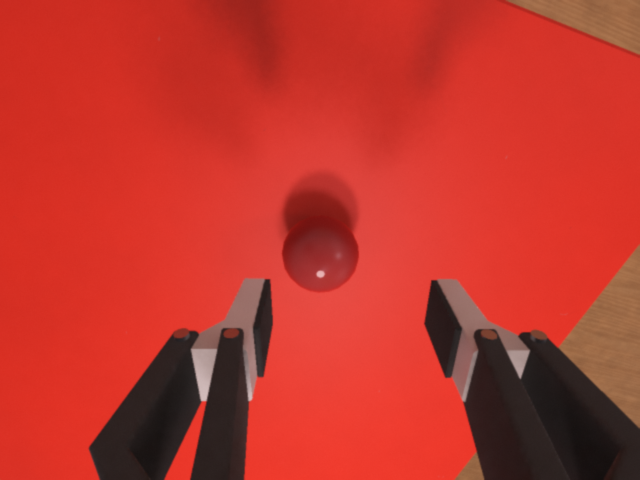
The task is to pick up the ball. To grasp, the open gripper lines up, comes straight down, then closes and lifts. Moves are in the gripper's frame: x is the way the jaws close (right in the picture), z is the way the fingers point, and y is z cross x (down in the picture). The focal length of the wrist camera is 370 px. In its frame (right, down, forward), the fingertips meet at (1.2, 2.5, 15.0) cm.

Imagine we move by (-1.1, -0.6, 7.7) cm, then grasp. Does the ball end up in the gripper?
No

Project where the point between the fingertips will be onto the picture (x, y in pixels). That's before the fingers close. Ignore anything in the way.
(321, 214)

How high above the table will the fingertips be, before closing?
2.8 cm
